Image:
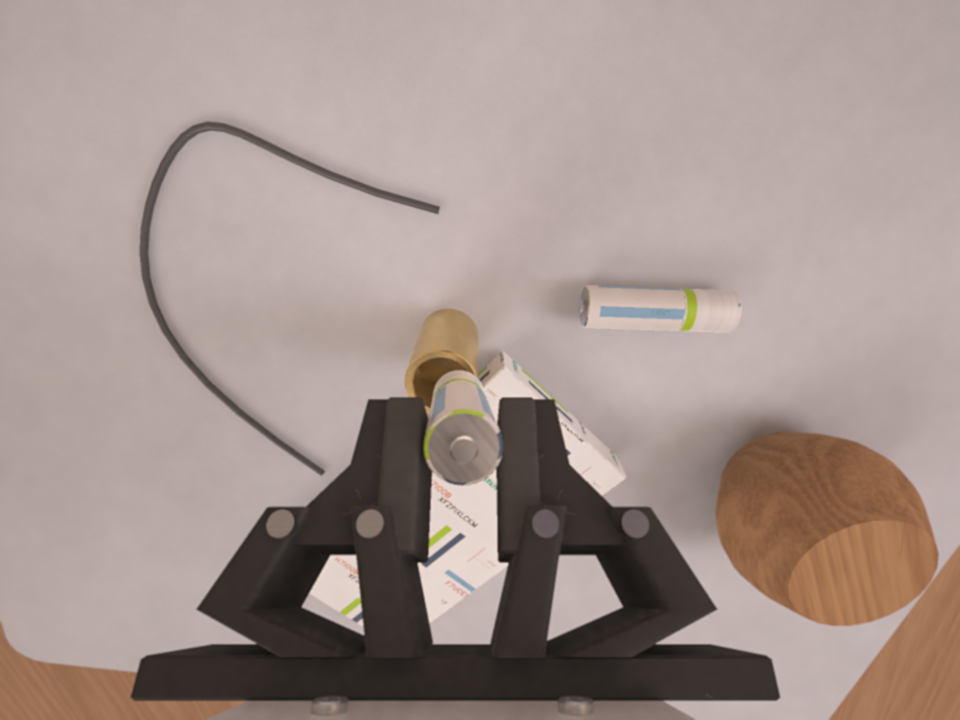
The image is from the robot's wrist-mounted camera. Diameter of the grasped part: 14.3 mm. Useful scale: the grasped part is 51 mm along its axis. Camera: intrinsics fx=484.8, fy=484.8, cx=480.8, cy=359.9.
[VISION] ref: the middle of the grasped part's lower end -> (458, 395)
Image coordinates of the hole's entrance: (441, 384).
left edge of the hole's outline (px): (412, 380)
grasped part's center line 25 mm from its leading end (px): (460, 415)
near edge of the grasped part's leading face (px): (462, 370)
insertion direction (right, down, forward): [0.00, -0.40, 0.92]
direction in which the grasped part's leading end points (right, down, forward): [-0.06, -0.12, 0.99]
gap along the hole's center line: 4 mm
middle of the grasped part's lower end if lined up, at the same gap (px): (439, 391)
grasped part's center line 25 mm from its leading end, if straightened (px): (454, 445)
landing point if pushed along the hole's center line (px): (459, 388)

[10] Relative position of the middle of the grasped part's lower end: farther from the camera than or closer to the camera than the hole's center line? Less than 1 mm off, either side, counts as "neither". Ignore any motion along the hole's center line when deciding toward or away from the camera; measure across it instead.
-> neither

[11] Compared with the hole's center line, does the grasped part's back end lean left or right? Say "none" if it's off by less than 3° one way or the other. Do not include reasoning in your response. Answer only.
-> none

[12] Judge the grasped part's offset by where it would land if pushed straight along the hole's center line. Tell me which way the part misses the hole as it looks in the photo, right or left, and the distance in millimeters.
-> Right, 5 millimeters

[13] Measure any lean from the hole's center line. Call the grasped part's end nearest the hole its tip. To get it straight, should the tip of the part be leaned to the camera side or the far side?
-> Lean it 17.1° to the camera side.

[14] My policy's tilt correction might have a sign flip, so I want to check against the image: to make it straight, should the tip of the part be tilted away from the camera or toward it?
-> The tip should be tilted toward the camera.
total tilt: 17.2°
